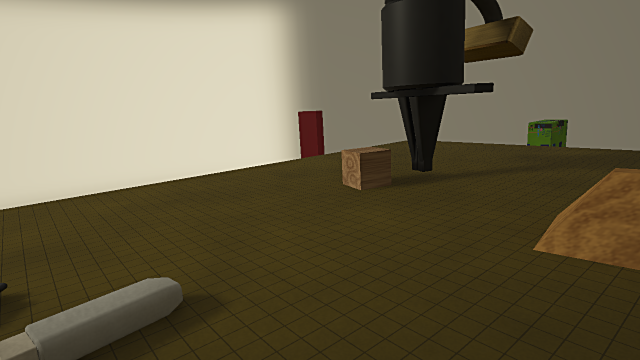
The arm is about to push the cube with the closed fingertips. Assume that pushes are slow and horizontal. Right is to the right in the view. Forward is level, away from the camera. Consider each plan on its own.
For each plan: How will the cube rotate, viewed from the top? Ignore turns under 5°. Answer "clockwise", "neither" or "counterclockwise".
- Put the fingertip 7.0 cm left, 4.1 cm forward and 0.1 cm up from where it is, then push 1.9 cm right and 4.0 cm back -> neither
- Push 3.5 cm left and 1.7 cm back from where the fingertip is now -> clockwise
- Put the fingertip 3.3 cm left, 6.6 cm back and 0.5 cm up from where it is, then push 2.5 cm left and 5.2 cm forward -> clockwise
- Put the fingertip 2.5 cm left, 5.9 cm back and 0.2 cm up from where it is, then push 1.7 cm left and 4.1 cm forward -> neither
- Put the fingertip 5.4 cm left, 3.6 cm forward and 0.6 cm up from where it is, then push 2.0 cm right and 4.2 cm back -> clockwise
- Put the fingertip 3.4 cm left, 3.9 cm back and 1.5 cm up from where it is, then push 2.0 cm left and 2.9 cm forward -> clockwise
